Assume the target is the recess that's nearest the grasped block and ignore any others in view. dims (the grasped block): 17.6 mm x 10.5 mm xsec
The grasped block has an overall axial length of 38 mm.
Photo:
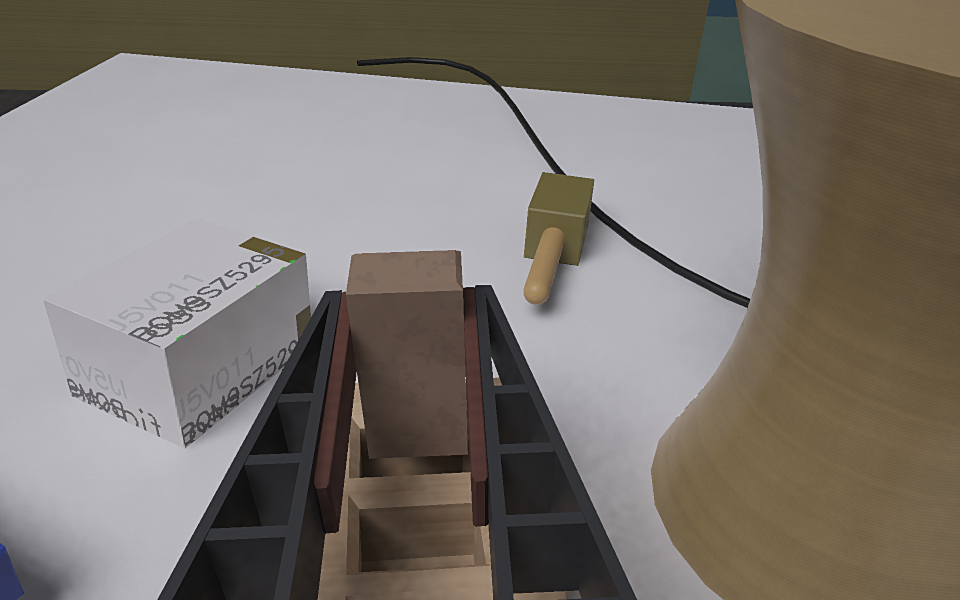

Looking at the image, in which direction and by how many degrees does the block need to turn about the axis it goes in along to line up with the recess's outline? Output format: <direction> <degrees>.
counterclockwise 4

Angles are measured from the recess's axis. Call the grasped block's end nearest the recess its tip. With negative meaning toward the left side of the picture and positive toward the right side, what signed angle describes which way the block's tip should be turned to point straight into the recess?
-4°

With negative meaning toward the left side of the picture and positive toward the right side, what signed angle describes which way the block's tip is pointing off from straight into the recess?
+4°

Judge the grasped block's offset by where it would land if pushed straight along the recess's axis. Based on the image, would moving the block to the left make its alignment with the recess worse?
No

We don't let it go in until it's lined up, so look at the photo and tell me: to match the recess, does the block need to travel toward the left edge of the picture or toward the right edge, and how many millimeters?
Toward the left edge, 0.9 mm

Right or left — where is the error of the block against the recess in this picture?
Right

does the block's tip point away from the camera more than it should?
yes

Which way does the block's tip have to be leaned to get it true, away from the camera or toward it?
Toward
